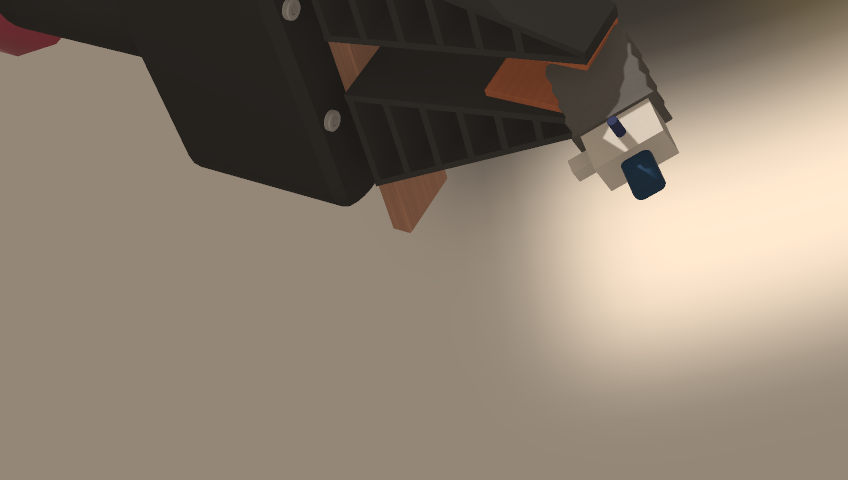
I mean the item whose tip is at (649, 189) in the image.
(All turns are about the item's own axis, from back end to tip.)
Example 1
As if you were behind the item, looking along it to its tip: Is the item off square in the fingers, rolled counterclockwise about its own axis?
No
